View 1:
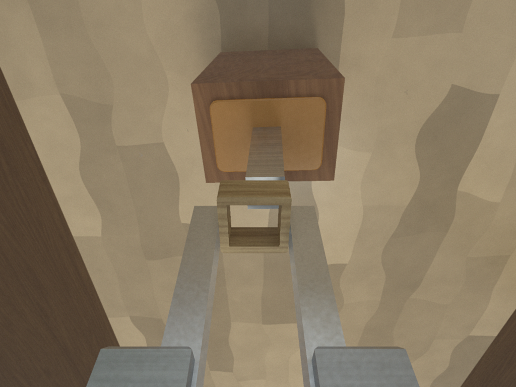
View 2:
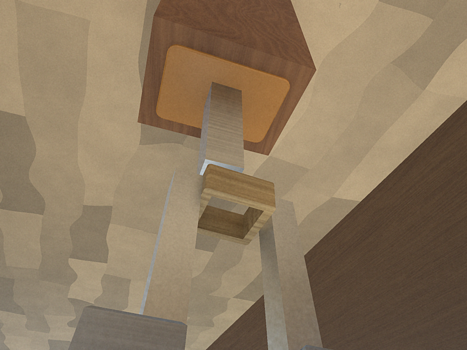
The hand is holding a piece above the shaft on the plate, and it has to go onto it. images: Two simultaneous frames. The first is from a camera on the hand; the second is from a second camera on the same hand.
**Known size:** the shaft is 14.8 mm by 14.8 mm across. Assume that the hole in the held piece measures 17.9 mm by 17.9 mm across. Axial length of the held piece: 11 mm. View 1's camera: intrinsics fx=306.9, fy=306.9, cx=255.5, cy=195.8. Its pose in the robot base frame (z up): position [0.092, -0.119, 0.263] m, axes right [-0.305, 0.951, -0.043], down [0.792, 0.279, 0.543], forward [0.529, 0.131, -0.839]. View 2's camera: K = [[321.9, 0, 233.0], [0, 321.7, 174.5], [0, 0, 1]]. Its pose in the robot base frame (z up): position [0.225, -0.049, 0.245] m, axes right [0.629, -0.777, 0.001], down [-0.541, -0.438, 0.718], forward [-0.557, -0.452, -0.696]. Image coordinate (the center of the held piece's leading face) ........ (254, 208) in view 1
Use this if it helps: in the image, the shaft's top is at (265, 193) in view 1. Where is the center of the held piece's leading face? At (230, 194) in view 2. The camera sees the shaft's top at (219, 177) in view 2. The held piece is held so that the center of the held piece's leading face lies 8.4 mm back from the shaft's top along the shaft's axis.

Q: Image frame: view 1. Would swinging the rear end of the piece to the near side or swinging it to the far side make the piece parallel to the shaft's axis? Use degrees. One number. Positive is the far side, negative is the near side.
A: 0
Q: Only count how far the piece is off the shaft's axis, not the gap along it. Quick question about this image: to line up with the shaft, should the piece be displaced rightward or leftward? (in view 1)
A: It should be displaced rightward.
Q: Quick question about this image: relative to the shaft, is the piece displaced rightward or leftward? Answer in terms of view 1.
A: It's displaced leftward.
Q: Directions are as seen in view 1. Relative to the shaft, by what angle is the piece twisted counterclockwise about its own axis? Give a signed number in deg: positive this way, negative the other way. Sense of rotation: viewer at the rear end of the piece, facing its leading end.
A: -3
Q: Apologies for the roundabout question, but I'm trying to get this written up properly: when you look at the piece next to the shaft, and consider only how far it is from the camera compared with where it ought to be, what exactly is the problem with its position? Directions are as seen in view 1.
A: It's too far from the camera
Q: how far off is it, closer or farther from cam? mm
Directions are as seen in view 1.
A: farther, 1 mm
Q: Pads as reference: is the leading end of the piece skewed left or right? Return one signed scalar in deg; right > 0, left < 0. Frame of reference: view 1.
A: 0
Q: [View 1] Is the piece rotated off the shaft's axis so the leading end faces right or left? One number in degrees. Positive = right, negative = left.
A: -2
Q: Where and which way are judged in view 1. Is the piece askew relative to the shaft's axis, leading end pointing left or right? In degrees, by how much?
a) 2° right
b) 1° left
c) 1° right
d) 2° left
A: d
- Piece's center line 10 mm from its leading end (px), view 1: (254, 225)
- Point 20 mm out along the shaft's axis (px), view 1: (264, 225)
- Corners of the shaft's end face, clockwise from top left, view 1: (245, 177), (284, 176), (284, 208), (247, 209)
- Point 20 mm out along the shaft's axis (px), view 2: (217, 220)
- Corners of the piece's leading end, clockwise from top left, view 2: (208, 162), (275, 182), (247, 221), (188, 205)
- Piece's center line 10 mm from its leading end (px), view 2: (228, 216)
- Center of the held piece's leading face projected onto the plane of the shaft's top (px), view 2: (230, 177)
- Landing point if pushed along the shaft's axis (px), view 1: (255, 195)
